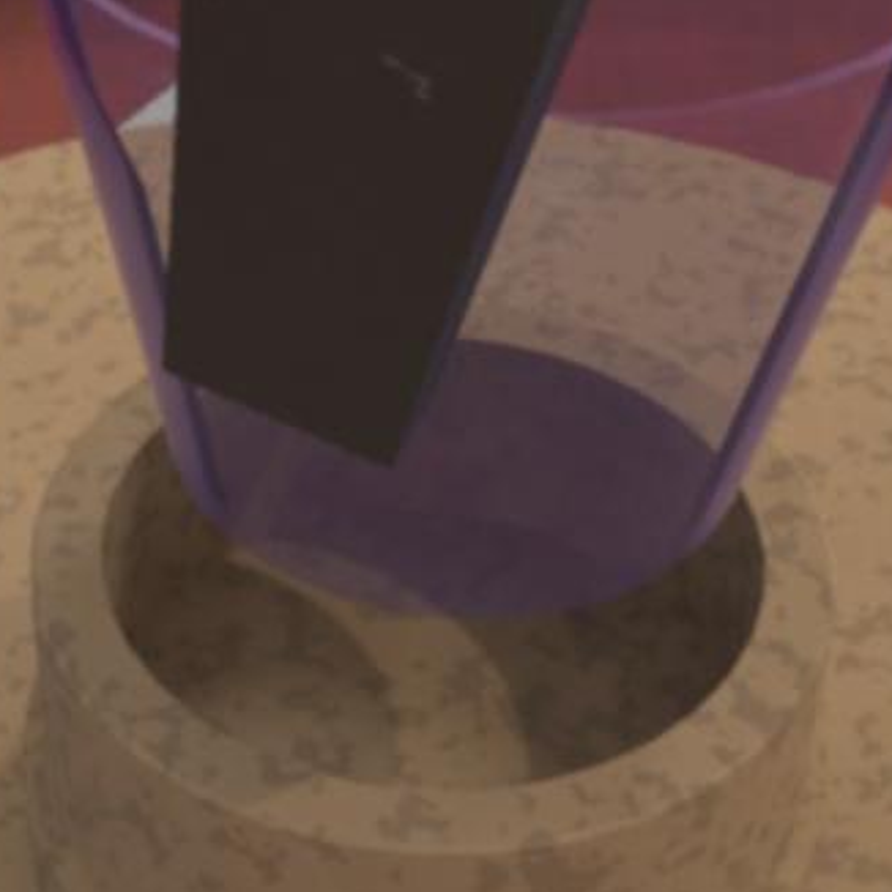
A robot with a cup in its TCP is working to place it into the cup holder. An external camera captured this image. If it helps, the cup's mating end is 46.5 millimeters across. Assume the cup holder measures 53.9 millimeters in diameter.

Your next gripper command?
Shift the cup 4.4 mm toward the viewer. Then push it straight in.

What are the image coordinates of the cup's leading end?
[456, 412]

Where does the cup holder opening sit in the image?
[432, 541]

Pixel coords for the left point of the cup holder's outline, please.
[104, 523]

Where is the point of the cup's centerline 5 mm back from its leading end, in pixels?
[460, 364]

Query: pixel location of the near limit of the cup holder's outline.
[418, 790]

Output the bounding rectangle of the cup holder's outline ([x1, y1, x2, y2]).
[101, 336, 764, 790]

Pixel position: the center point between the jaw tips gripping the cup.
[478, 120]

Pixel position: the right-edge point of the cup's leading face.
[747, 431]

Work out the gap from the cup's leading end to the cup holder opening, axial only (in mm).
10.2 mm

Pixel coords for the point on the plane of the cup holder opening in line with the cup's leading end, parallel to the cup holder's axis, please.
[451, 506]
